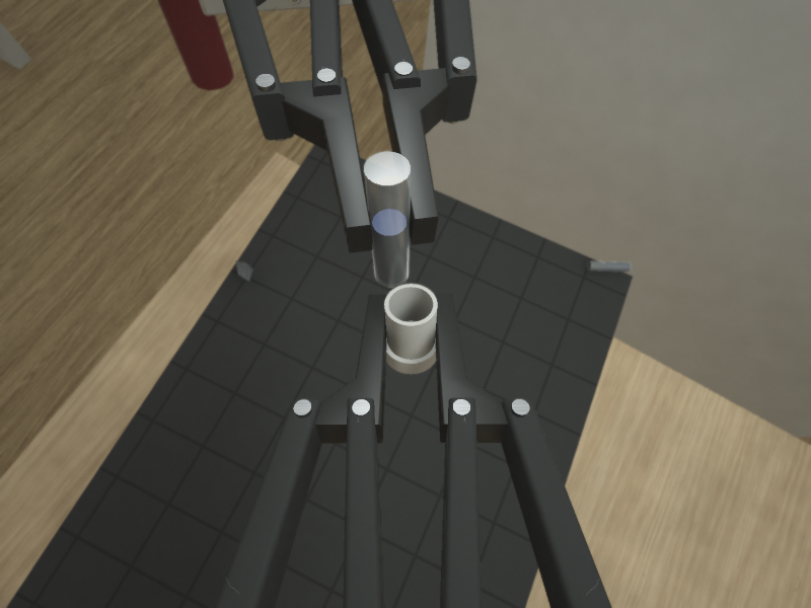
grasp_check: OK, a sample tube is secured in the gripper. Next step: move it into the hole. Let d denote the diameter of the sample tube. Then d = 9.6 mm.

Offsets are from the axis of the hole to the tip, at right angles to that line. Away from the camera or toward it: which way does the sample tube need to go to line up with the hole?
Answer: toward
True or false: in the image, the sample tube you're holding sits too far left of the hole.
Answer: True
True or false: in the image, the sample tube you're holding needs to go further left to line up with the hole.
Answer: False
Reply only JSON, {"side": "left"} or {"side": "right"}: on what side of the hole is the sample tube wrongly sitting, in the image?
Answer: {"side": "left"}
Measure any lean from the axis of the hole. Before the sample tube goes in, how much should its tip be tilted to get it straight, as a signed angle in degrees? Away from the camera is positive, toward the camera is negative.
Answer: -8°
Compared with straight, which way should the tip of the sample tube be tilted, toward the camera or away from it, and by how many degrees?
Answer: Toward the camera, 8°
